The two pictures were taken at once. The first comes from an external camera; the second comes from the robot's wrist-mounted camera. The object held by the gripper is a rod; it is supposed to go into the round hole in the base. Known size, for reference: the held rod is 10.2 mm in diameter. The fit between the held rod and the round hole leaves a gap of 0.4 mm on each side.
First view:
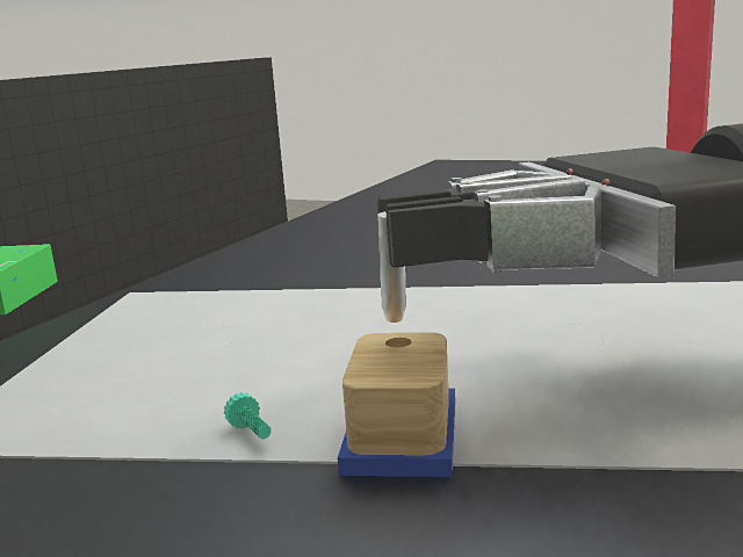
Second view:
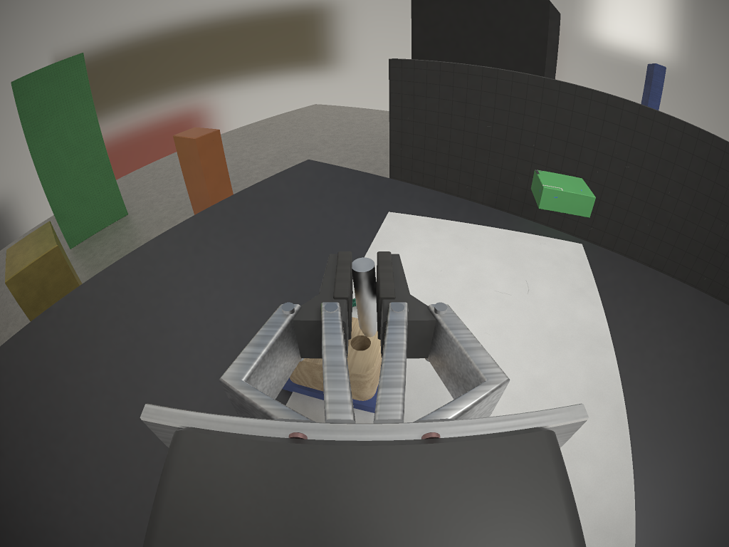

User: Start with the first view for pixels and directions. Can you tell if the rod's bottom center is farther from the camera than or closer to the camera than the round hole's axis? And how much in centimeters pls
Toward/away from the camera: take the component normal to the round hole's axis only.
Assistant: Farther, 0.49 cm
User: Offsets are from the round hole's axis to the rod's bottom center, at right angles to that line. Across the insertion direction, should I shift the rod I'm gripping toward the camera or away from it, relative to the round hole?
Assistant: I should shift it toward the camera.
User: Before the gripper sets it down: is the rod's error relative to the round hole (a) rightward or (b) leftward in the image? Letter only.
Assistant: b
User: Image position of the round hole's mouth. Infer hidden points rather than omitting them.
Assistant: (398, 342)
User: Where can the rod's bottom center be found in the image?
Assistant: (394, 319)
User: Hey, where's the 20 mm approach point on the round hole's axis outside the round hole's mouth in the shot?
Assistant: (395, 295)
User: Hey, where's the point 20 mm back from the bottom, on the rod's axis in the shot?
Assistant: (392, 273)
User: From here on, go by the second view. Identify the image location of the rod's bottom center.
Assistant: (369, 332)
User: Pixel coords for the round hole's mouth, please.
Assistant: (360, 343)
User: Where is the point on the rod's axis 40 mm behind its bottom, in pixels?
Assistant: (363, 272)
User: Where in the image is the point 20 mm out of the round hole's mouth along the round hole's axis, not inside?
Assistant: (359, 317)
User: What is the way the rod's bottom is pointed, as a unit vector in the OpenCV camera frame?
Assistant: [0.08, 0.77, 0.64]
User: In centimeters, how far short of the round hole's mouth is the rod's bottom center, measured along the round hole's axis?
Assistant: 0.82 cm
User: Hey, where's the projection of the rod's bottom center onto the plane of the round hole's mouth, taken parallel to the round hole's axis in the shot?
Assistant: (370, 342)
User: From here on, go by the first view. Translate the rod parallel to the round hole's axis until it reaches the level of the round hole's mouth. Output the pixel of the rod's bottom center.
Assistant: (395, 338)
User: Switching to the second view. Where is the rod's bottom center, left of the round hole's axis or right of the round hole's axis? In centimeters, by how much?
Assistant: Right, 0.50 cm
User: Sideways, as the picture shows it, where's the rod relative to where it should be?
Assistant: Too far right
